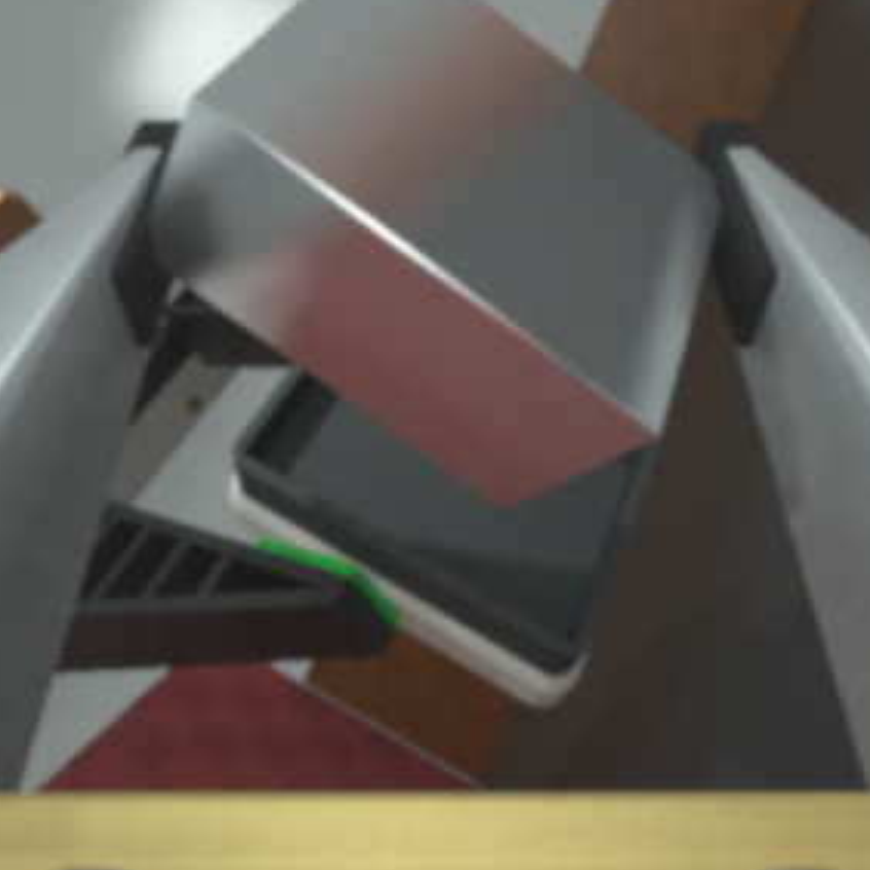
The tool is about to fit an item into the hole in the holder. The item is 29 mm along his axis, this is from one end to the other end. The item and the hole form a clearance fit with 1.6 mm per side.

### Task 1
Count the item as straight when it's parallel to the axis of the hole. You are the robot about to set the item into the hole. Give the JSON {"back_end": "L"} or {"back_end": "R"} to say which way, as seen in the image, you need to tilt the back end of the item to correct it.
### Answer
{"back_end": "L"}

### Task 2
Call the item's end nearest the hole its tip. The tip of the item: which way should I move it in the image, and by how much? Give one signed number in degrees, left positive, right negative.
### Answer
-21.3°

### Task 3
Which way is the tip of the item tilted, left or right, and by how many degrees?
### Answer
Left, 21.3 degrees

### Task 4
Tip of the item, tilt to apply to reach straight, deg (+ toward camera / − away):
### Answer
4.6°

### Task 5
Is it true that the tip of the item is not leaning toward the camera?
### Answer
Yes

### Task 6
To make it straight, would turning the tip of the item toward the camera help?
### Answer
Yes

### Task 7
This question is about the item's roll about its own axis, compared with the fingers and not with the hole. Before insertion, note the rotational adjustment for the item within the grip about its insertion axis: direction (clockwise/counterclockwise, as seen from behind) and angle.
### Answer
Counterclockwise, 26.8°

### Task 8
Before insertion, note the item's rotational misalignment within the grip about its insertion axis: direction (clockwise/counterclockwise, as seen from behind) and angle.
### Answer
Clockwise, 26.8°

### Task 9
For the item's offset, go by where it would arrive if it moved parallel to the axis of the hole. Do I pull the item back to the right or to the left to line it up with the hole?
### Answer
right

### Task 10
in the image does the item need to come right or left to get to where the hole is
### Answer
right

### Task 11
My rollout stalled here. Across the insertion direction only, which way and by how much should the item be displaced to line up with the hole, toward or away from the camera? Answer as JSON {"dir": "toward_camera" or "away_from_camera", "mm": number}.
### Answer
{"dir": "toward_camera", "mm": 2}

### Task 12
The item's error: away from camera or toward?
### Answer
Away from the camera.

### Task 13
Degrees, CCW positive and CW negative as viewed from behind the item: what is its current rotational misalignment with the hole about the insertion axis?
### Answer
2.6°
